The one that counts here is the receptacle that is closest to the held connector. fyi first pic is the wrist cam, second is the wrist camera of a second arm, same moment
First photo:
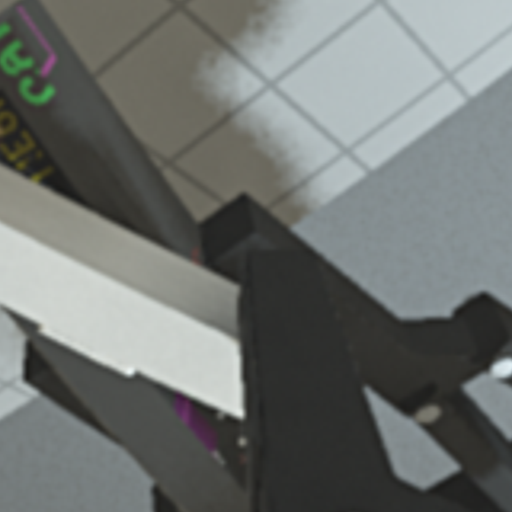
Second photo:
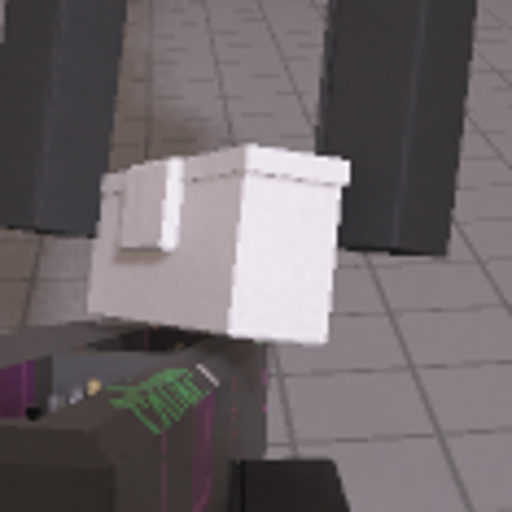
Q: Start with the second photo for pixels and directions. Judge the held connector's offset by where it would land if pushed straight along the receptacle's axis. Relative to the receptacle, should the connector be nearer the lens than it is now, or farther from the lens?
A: Farther
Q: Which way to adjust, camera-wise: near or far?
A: Far.
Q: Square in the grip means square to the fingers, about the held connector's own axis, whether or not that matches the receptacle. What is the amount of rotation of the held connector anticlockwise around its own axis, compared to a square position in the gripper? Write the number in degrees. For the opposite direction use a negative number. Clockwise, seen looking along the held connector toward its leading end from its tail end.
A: -28
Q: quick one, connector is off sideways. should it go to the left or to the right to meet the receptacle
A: to the left
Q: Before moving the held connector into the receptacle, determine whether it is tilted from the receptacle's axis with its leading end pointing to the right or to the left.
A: left
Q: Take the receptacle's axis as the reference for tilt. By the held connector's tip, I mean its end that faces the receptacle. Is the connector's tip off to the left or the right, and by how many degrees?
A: The left, 4°
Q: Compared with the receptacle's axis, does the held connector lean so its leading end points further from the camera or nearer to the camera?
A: nearer
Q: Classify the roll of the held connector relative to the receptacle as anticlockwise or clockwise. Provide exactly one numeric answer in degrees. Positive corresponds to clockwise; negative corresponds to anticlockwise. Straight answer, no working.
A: -28
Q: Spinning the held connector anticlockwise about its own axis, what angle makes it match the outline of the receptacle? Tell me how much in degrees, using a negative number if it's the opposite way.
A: -28
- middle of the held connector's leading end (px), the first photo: (118, 259)
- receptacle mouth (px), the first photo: (66, 230)
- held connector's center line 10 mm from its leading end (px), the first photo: (110, 296)
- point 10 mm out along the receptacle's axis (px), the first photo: (52, 270)
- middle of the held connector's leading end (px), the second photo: (188, 329)
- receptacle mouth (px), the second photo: (159, 338)
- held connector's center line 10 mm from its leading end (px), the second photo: (200, 222)
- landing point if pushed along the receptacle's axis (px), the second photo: (188, 343)
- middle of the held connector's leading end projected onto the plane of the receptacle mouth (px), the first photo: (119, 254)
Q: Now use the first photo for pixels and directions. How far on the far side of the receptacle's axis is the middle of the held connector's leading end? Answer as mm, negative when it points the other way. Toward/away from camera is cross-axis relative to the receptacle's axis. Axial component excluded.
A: 1.3
